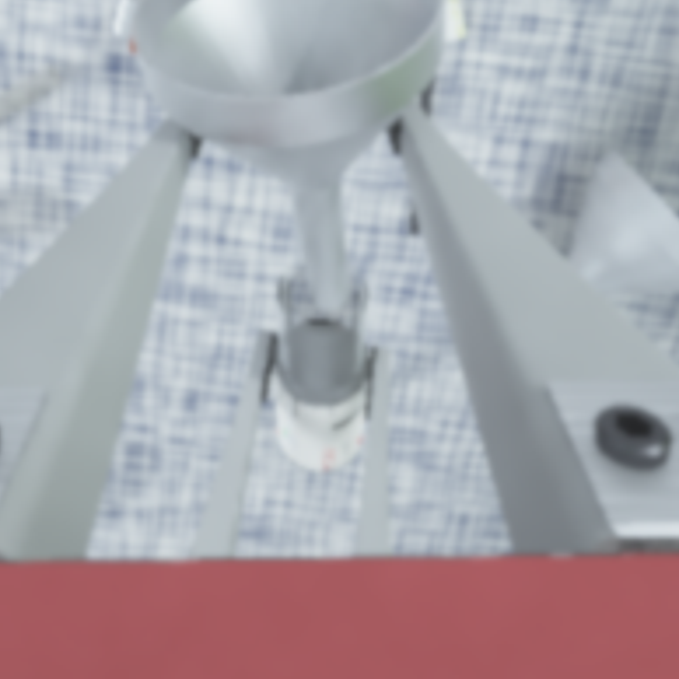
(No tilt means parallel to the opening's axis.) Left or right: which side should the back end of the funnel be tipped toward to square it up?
Right

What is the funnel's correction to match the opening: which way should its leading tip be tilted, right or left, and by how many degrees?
Left, 6.3 degrees

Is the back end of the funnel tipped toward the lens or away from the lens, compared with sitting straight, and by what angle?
Away from the lens, 6.2°

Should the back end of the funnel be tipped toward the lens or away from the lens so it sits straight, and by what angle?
Toward the lens, 6.2°

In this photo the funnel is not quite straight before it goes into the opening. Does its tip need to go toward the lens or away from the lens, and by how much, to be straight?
Away from the lens, 6.2°

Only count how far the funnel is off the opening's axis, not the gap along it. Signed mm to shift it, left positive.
1.9 mm

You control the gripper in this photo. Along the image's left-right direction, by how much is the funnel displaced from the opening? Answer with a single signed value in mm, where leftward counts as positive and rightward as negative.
-1.9 mm

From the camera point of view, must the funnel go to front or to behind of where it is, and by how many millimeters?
To behind, 4.2 mm

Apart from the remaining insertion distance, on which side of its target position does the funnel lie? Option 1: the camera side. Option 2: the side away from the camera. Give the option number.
1
